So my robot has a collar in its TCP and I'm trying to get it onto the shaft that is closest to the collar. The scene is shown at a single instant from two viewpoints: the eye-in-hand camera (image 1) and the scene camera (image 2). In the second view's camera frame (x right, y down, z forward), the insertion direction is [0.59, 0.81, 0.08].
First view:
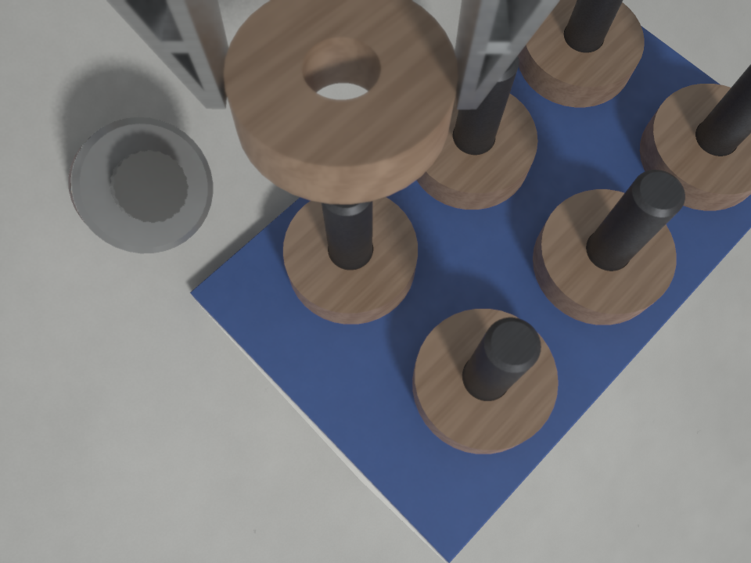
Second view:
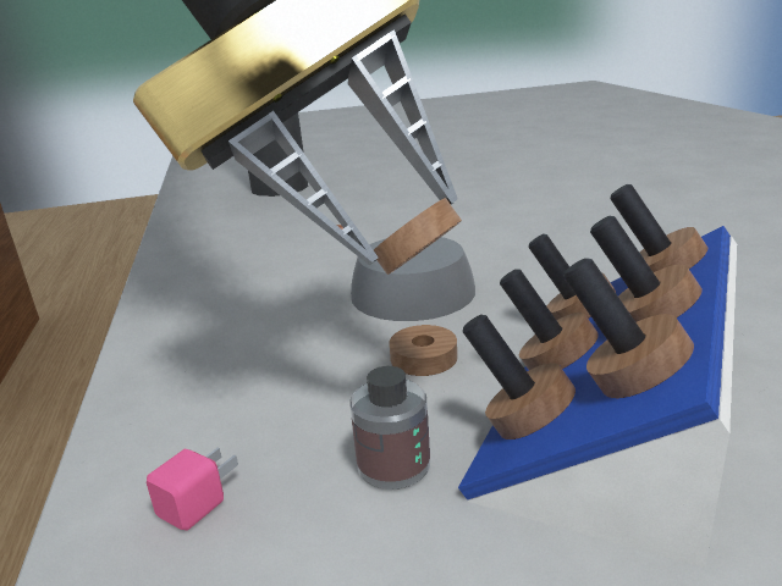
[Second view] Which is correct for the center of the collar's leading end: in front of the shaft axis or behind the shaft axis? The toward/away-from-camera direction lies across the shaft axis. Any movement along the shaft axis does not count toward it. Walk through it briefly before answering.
The second view: leading end at (424, 248), shaft at (472, 321)
The first view: leading end at (343, 112), shaft at (346, 189)
Let g be the gap along the axis, d the offset away from the second view's camera, and s the offset to the right in the second view
s ≈ 1.9 mm
In the second view it looks 43.9 mm out along the axis: 0.98 g + 0.19 d = 43.9
In the first view it looks 16.6 mm out along the axis: 0.45 g + 0.85 d - 0.27 s = 16.6
Solving: g = 45.6 mm, d = -4.0 mm
Answer: in front
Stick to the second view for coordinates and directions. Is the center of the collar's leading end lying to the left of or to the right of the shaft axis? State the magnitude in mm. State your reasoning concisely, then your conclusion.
Leading end at (424, 248), shaft at (472, 321)
Gap along the axis ≈ 45.6 mm
Pushed straight on, it lands at (476, 320)
Its miss has a component of 3.8 px to the right
Scale that way ≈ 1.95 px/mm
Offset = 3.8 / 1.95 = 1.9 mm
Answer: right, 1.9 mm
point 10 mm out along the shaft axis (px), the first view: (344, 172)
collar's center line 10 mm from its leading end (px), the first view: (341, 81)
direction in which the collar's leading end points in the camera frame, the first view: [-0.02, 0.40, 0.92]
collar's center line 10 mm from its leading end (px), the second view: (413, 232)
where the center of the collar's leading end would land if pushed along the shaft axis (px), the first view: (349, 203)
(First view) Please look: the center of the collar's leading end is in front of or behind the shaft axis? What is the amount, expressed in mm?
in front, 4.6 mm
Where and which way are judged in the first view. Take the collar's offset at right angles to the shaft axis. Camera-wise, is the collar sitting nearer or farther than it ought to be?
nearer
